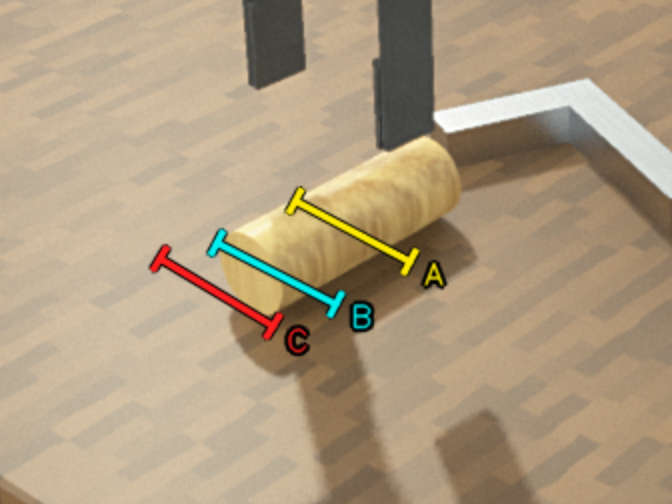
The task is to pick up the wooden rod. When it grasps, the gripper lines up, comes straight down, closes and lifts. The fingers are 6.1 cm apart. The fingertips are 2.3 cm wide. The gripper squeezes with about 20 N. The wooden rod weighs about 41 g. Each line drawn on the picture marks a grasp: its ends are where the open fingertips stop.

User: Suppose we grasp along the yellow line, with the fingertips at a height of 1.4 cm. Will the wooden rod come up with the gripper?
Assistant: Yes.
